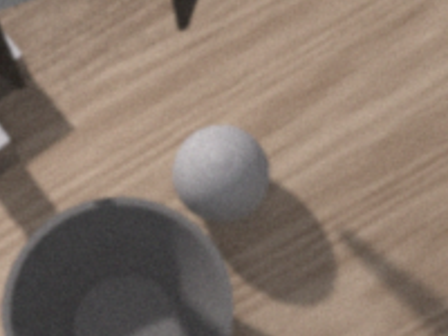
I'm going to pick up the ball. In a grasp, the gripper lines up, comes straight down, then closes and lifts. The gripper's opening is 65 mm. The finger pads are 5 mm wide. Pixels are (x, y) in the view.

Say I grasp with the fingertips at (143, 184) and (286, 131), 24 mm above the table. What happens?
It's held firmly, and lifts cleanly.
